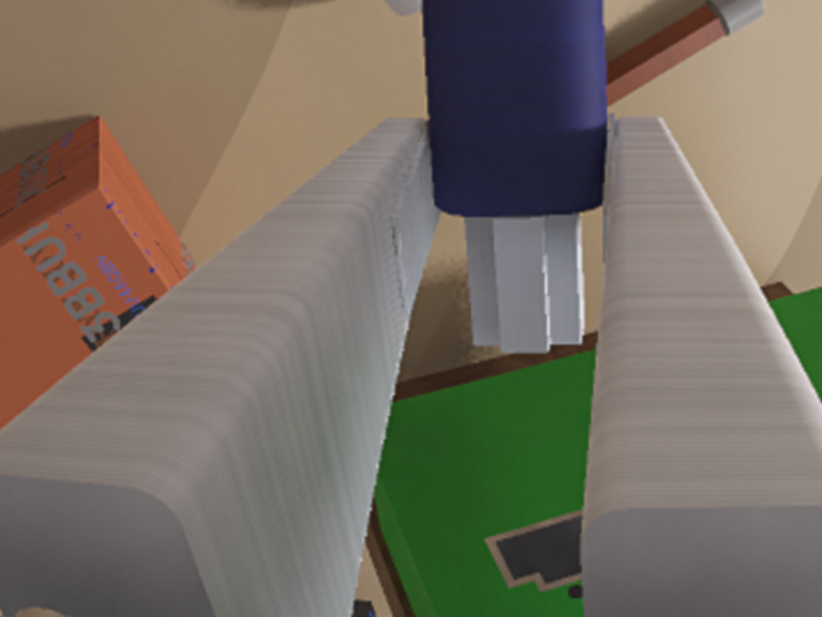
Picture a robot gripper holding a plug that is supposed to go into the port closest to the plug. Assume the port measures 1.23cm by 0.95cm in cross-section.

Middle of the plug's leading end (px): (530, 334)
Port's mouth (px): (550, 546)
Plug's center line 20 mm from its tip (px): (520, 156)
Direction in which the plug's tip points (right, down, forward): [0.03, 0.97, 0.24]
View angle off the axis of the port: 44°
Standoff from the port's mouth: 32.6 mm
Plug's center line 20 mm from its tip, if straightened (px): (519, 171)
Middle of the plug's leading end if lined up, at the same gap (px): (533, 337)
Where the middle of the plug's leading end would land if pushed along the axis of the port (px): (547, 543)

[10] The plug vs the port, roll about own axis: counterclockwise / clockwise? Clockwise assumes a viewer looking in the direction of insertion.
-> Clockwise

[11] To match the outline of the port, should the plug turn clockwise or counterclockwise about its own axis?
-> Counterclockwise

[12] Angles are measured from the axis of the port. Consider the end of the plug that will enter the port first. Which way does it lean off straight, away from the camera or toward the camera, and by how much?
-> Toward the camera, 14°

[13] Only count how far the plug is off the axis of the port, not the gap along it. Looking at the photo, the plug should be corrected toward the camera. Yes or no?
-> Yes

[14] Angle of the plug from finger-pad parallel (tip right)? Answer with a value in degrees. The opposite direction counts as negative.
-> 2
